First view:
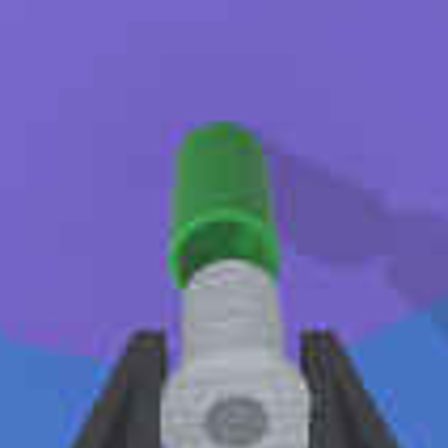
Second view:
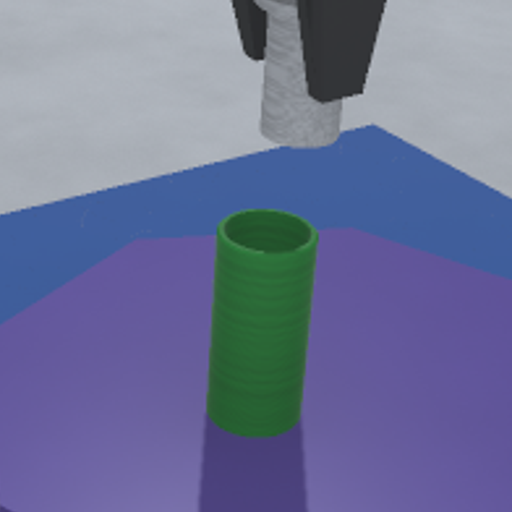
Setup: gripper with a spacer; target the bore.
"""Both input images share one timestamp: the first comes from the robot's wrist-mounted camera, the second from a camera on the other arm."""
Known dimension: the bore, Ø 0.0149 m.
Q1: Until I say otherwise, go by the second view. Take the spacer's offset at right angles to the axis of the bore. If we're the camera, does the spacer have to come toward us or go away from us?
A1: toward us
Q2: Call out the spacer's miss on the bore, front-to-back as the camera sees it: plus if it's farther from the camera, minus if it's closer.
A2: +2 mm
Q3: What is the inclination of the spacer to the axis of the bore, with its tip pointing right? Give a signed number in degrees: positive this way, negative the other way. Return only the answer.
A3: 0
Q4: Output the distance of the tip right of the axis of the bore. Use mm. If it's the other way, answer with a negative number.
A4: 4
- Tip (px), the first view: (231, 302)
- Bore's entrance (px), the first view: (224, 263)
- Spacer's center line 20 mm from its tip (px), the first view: (235, 399)
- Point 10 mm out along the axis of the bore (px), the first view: (226, 299)
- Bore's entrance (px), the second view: (267, 230)
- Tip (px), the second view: (299, 131)
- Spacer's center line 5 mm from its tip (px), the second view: (301, 103)
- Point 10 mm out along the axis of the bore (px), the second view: (271, 177)
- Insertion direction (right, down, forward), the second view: [-0.06, 0.89, 0.46]
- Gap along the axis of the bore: 18 mm
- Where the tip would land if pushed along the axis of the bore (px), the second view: (291, 227)
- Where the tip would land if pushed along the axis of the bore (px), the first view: (228, 238)
